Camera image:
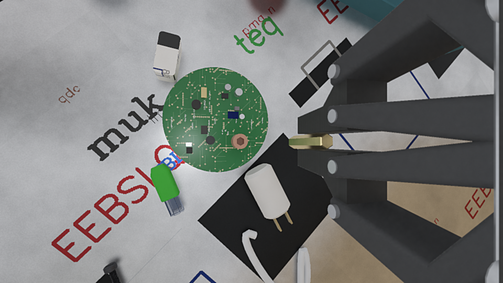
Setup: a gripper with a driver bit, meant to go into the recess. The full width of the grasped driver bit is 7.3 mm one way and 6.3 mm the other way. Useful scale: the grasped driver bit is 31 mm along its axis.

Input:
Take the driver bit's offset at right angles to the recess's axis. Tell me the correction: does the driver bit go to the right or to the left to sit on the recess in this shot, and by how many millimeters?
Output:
To the left, 15.1 millimeters
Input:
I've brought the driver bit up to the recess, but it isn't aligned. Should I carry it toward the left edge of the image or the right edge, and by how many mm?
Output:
The left edge, 15.1 mm
